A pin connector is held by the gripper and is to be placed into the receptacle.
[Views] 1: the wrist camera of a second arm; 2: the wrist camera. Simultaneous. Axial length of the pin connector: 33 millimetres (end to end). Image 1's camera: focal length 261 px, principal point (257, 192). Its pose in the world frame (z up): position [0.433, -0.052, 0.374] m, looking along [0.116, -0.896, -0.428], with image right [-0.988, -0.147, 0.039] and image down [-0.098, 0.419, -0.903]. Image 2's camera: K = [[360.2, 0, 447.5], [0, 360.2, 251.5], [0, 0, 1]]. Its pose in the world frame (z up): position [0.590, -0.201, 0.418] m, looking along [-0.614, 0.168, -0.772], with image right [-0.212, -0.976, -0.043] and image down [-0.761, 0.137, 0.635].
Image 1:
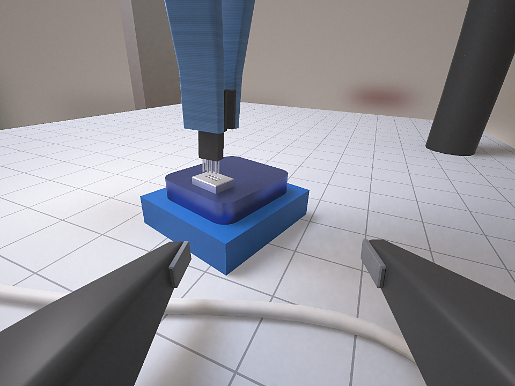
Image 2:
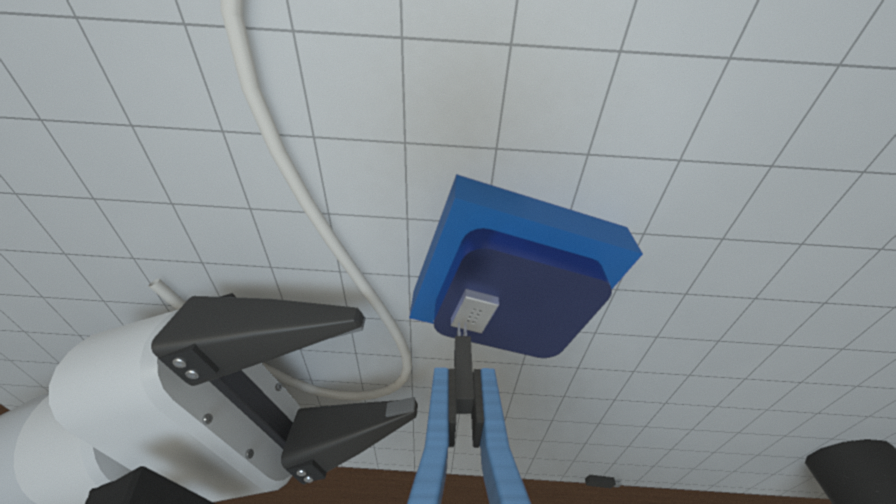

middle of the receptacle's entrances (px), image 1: (213, 177)
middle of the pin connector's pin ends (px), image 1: (211, 172)
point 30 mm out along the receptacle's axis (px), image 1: (211, 123)
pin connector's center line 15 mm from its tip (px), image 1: (211, 144)
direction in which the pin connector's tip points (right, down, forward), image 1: [-0.07, 0.91, 0.40]
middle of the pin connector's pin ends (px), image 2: (461, 329)
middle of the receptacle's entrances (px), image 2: (474, 316)
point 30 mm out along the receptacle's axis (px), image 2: (475, 381)
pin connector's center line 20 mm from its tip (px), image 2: (463, 373)
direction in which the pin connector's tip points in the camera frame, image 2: [0.00, -0.65, 0.76]
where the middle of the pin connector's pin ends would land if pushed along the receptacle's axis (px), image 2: (461, 318)
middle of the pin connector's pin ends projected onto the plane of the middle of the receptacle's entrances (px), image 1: (211, 181)
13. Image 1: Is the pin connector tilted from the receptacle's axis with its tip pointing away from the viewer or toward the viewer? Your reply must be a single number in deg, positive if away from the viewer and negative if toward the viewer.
-1
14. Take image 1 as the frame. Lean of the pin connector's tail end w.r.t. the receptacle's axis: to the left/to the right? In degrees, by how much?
2° right
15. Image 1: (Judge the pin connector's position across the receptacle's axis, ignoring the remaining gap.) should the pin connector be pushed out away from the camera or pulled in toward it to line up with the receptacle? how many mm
pushed out away from the camera, 5.3 mm
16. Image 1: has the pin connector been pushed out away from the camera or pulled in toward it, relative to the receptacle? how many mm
pulled in toward the camera, 5.3 mm
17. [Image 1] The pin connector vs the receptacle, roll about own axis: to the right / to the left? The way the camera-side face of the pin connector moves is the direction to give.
right
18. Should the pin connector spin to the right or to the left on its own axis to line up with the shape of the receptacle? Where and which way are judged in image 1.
left
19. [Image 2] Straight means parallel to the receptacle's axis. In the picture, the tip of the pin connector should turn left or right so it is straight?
right
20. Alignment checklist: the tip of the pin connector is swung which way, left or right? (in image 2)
left
